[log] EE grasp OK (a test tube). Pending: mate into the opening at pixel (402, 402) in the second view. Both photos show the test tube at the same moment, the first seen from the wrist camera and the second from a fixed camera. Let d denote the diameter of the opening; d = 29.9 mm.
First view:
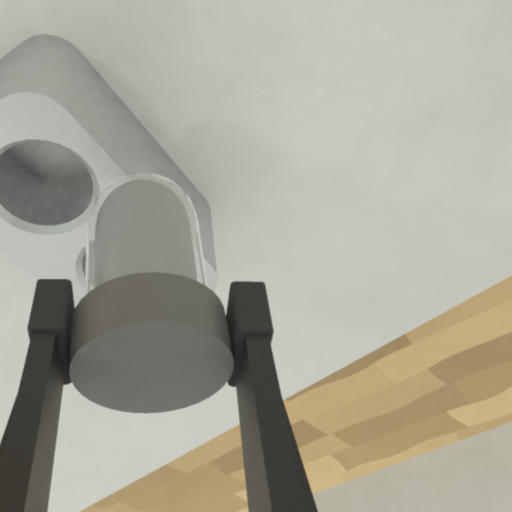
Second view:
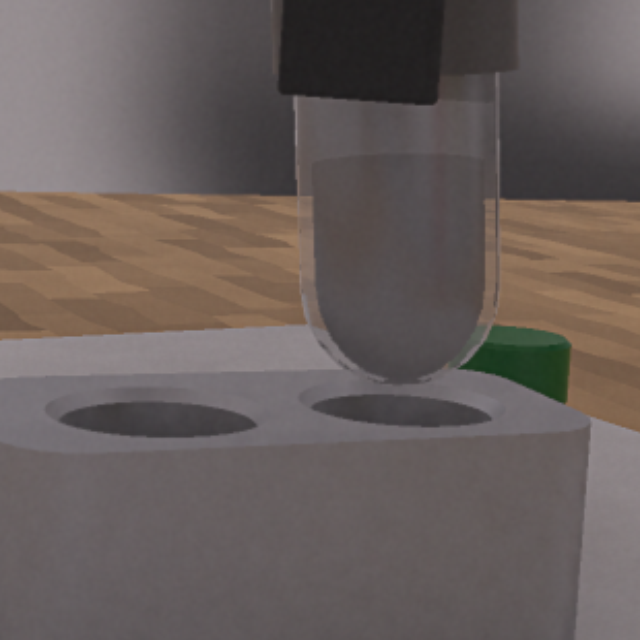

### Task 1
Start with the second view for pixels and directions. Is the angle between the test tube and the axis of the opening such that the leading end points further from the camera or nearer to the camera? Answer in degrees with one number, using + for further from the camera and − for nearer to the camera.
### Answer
3
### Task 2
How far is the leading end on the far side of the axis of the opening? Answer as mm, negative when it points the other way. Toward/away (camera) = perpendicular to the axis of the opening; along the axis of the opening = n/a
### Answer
-29.6
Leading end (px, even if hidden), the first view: [140, 192]
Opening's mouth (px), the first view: [41, 190]
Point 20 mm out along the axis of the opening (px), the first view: [30, 234]
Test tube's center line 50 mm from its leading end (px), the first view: [150, 344]
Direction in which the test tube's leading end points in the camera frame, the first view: [-0.05, -0.73, 0.68]
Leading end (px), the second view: [402, 382]
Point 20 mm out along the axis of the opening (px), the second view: [410, 280]
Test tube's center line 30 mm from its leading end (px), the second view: [398, 174]
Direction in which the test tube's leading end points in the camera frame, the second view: [0.02, 0.99, 0.14]
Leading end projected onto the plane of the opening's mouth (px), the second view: [398, 446]
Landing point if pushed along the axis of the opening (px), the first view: [141, 173]
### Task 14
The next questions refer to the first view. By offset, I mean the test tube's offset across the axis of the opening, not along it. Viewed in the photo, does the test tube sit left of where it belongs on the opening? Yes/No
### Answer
No
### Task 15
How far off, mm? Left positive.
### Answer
-27.4 mm
